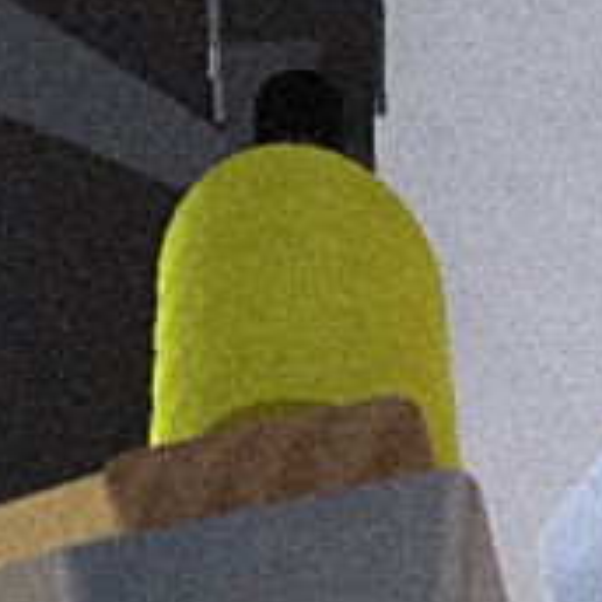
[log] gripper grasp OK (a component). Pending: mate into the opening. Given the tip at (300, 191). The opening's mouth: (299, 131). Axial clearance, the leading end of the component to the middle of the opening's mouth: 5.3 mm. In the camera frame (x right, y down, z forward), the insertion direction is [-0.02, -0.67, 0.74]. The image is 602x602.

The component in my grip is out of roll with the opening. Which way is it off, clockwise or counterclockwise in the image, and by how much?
Counterclockwise, by 11°.

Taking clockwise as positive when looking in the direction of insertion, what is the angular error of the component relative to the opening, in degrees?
-11°

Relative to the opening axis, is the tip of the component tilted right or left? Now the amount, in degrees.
0°

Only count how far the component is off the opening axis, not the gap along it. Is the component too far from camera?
Yes

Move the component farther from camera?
No

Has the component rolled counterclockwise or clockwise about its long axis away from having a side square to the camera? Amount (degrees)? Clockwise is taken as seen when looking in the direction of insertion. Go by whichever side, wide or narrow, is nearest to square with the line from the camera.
counterclockwise, 12°

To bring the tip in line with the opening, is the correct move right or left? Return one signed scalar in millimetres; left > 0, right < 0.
-0.1

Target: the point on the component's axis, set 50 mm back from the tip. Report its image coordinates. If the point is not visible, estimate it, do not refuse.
(309, 554)

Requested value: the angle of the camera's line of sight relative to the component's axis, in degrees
28°

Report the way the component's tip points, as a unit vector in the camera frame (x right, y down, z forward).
[-0.02, -0.67, 0.74]

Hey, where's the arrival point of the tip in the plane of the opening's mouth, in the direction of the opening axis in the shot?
(299, 159)

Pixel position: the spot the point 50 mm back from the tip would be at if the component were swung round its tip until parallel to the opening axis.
(309, 554)

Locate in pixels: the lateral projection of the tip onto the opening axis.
(300, 162)
